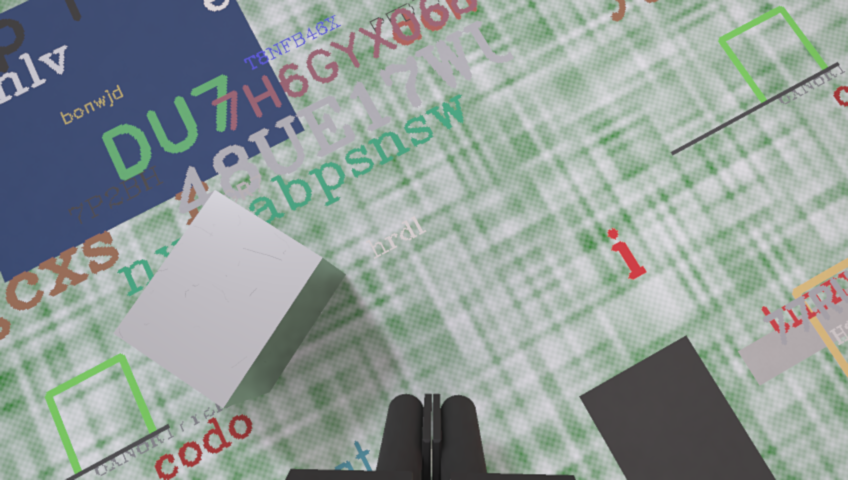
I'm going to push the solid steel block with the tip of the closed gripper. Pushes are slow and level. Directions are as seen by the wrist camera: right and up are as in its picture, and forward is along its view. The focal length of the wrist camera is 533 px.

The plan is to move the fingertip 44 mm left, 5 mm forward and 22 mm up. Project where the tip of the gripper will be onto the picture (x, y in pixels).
[245, 336]

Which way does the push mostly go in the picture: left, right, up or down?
left

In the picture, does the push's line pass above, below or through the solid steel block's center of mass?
Below it

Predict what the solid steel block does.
It slides, and turns clockwise by about 30° (seen from above).

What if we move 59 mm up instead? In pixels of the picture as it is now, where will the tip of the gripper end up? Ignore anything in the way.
[431, 177]

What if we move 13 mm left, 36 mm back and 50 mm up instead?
[355, 207]

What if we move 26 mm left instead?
[320, 436]

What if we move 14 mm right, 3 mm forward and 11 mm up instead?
[491, 384]

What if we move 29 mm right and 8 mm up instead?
[559, 402]
